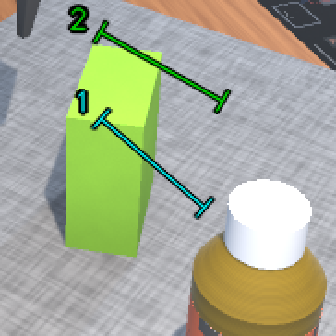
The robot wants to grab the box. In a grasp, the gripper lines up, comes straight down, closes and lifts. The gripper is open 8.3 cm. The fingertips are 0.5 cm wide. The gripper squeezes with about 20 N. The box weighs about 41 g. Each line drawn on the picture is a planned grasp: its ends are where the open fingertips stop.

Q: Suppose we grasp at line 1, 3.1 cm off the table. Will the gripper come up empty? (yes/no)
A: yes
